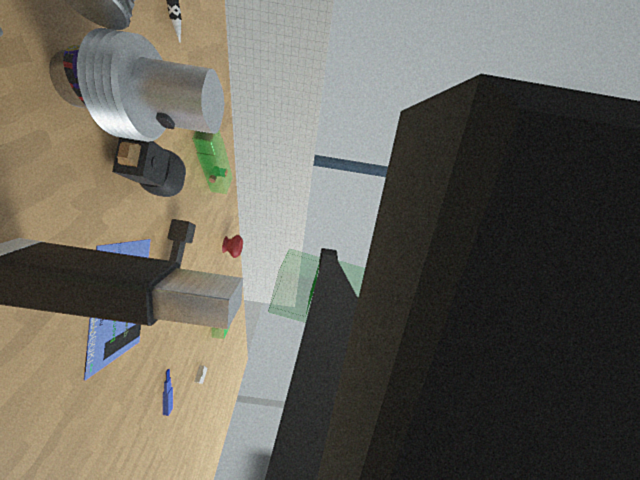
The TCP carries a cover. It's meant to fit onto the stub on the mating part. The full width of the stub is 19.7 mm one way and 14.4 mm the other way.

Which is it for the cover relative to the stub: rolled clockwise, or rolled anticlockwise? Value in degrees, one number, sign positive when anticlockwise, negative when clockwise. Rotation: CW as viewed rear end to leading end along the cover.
0
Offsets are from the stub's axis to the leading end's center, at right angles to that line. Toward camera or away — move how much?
8.6 mm away from the camera.
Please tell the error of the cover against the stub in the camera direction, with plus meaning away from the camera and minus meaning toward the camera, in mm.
-8.6 mm
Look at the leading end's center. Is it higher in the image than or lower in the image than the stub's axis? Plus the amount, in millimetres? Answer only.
12.3 mm higher
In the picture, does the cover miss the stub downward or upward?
It misses upward in the picture.
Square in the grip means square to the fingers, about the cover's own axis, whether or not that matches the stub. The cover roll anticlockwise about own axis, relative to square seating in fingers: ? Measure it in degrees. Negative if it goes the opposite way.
0
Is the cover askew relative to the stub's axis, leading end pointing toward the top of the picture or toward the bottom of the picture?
Up
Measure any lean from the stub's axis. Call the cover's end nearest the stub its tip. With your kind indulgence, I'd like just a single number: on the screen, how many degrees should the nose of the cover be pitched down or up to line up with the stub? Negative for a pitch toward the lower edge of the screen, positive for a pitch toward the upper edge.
-7°
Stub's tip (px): [235, 302]
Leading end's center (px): [279, 278]
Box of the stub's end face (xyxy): [227, 276, 243, 330]
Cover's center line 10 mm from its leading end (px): [302, 284]
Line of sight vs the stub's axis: 77 deg
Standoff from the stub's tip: 17.3 mm
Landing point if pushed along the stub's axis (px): [237, 271]
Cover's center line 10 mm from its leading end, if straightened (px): [303, 281]
